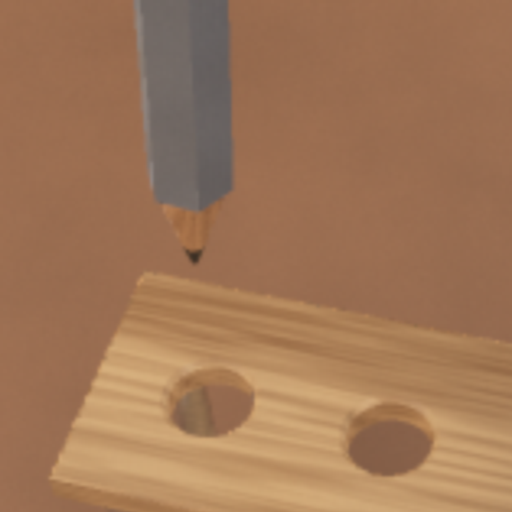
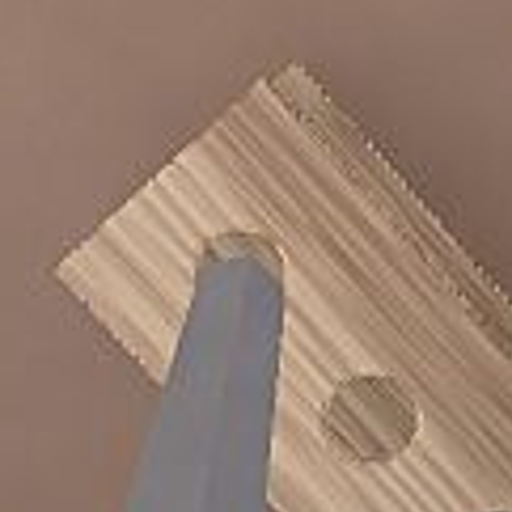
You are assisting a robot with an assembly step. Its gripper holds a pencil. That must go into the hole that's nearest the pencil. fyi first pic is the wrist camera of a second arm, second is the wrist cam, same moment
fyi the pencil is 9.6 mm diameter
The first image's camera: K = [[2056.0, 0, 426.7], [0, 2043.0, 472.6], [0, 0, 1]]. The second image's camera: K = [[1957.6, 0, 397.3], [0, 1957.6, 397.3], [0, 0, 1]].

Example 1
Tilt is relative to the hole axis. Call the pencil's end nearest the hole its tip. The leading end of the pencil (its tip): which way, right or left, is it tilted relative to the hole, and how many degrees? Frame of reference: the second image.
Left, 4°

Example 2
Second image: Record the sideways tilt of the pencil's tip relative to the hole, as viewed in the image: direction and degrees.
Left, 4°

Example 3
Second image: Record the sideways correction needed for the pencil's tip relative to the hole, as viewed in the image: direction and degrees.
Right, 4°

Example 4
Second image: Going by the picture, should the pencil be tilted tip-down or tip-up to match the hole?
tip-down

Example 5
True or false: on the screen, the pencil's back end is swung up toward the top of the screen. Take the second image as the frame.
False

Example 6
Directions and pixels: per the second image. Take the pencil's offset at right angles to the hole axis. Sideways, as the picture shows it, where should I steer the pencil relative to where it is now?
Further left

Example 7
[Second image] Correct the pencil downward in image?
Yes

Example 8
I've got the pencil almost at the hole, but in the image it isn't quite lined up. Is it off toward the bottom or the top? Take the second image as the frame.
top
